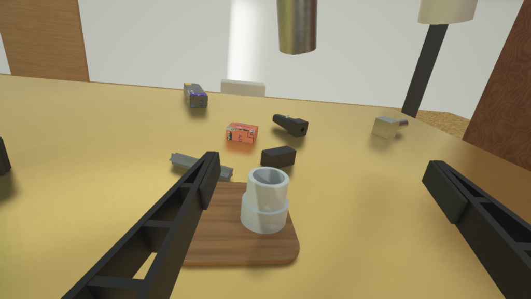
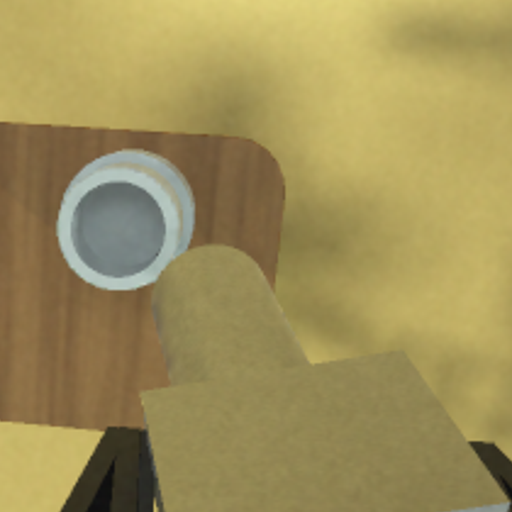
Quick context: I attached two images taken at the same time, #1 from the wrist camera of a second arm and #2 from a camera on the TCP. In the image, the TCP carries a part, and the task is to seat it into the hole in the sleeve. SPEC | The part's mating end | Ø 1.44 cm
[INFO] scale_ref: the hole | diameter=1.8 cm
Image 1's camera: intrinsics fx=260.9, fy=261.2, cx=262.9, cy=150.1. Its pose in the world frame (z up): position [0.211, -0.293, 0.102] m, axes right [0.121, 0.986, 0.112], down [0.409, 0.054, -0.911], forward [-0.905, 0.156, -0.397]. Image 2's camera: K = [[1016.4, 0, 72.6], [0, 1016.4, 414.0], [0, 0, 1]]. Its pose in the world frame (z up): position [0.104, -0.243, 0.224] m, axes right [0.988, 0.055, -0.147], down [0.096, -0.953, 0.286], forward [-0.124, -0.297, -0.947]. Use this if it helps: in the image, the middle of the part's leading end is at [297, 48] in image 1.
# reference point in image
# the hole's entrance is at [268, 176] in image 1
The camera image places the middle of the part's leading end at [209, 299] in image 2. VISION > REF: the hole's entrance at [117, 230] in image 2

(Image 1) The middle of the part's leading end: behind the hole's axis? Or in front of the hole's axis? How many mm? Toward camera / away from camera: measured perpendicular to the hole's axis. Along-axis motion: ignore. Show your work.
Tip at [297, 48], hole at [268, 176]
Gap along the axis ≈ 67.3 mm
Pushed straight in, it lands at [275, 194]
Its miss has a component of 17.5 px toward the viewer
Scale that way ≈ 0.98 px/mm
Offset = 17.5 / 0.98 = 17.9 mm
So: In front, 17.9 mm
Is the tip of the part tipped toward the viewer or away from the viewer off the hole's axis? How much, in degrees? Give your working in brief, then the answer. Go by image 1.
If it were straight, the part would be seen about 89° from end-on
It's seen about 74° from end-on
Its tail end leans 89 - 74 = 15° toward the viewer, so its tip points away from the viewer
So: Away, 15°
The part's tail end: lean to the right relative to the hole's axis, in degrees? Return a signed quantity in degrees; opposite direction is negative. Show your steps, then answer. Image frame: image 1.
Tip at [297, 48]
10 mm back along its center line: [297, 20]
If it were straight, that would be at [302, 20]
The difference has a component of 4.9 px to the left
At about 2.71 px/mm, that's 4.9 / 2.71 = 1.8 mm
Its tail end leans asin(1.8 / 10) = 10° that way, so its tip points to the right
So: -10
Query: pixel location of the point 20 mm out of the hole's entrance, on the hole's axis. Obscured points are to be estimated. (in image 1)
[273, 142]
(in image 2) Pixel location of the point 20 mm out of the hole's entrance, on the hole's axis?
[105, 243]
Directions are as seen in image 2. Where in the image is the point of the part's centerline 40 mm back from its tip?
[280, 485]
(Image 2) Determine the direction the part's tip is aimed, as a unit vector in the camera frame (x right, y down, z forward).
[-0.04, -0.51, 0.86]
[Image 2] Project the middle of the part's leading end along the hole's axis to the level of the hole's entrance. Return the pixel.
[216, 234]
